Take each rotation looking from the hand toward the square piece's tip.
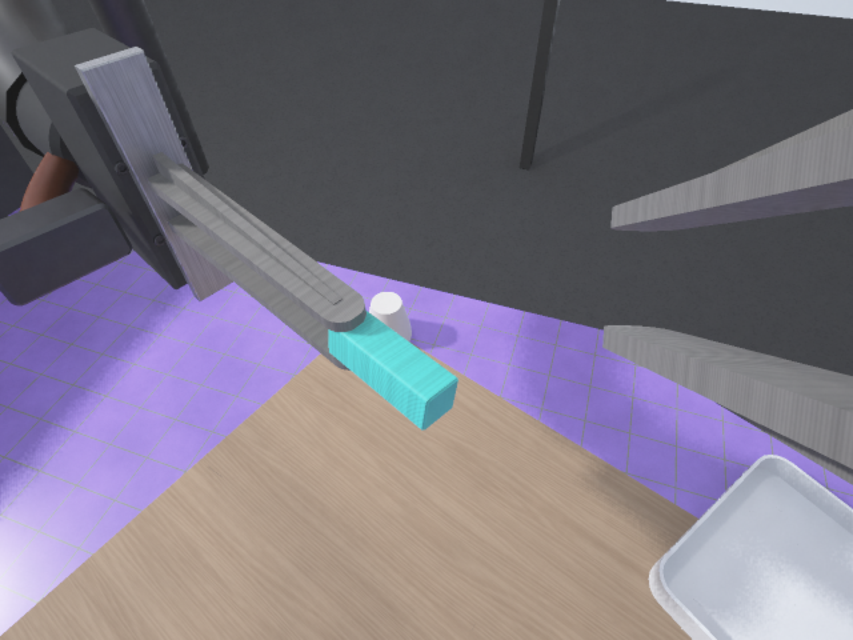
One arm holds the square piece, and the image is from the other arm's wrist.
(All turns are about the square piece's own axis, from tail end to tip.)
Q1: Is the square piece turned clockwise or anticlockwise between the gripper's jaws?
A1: Anticlockwise
